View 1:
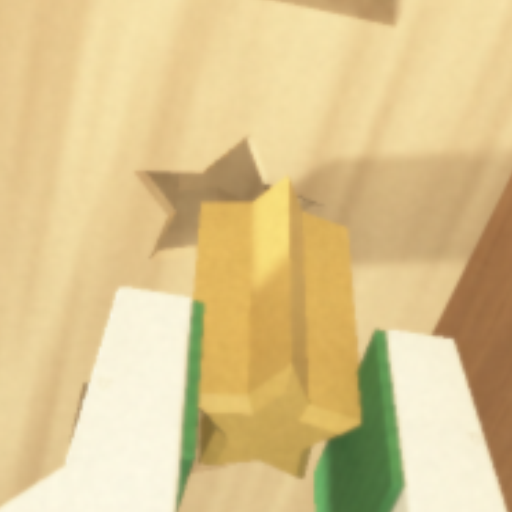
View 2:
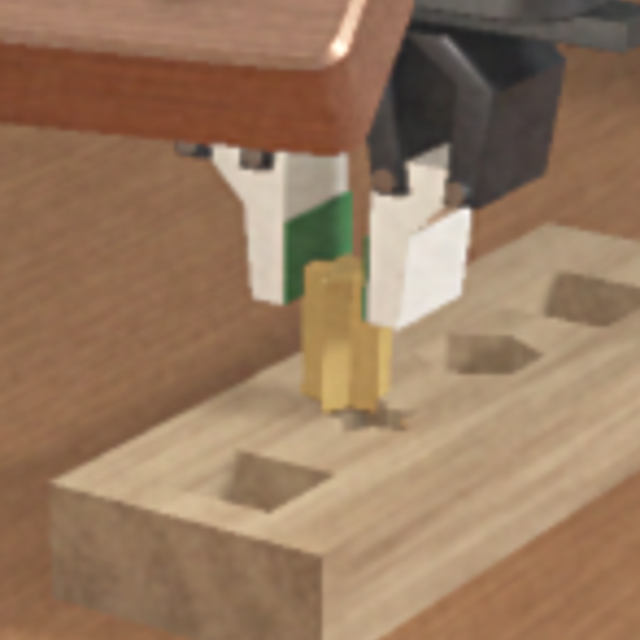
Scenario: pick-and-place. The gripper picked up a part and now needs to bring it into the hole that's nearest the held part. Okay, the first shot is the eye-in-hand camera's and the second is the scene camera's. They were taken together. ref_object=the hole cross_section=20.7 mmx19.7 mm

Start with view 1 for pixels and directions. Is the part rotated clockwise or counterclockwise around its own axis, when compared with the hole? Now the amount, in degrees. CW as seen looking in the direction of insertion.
1° counterclockwise
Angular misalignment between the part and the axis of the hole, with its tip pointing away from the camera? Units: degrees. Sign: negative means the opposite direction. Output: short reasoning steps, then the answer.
Tip at (269, 225)
20 mm back along its center line: (268, 363)
If it were straight, that would be at (270, 363)
The difference has a component of 0.2 px closer to the camera
At about 6.5 px/mm, that's 0.2 / 6.5 = 0.0 mm
Its back end leans asin(0.0 / 20) = 0° that way
So: 0
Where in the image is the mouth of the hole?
(225, 213)
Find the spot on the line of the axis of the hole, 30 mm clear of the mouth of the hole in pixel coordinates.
(214, 433)
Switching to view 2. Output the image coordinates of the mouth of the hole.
(370, 414)
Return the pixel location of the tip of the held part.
(346, 403)
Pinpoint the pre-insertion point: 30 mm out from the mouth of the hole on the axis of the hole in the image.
(374, 268)
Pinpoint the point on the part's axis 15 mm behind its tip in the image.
(348, 331)
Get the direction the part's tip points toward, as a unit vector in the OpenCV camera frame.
[0.00, 0.90, 0.44]
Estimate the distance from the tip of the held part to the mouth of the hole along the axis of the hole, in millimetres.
1.4
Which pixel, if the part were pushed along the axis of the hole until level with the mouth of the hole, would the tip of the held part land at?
(346, 410)
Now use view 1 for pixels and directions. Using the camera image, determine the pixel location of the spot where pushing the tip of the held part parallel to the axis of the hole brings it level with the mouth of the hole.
(269, 217)
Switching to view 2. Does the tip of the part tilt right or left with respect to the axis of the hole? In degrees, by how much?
0°
